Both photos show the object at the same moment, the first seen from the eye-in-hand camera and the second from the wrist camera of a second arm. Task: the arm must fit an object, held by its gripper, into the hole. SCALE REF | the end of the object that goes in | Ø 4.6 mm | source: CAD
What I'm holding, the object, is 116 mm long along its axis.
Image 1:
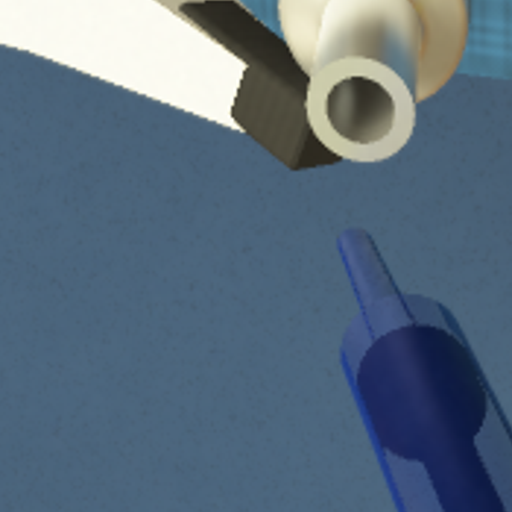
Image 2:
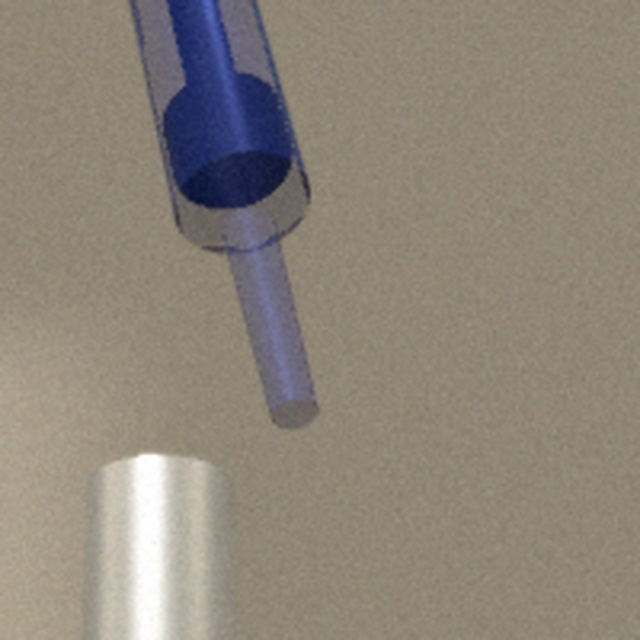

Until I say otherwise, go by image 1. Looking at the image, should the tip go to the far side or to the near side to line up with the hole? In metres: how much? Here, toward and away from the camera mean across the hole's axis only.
0.011 m to the near side
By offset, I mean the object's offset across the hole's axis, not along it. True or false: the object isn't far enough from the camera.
False
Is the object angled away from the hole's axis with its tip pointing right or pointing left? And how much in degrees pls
14° left
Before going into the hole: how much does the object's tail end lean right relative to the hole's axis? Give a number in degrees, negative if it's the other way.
14
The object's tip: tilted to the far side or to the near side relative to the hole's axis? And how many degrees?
5° to the far side
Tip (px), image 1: x=355, y=244
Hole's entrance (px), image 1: x=360, y=110
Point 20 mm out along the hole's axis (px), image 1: x=347, y=200
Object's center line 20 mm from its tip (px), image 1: x=395, y=335
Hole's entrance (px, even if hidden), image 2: x=160, y=488
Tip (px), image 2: x=294, y=414
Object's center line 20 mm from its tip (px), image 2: x=249, y=230
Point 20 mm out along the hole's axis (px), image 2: x=160, y=252
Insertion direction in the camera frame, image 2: [0.00, 0.91, -0.42]
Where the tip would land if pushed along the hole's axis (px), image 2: x=298, y=508
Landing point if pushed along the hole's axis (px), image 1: x=360, y=208
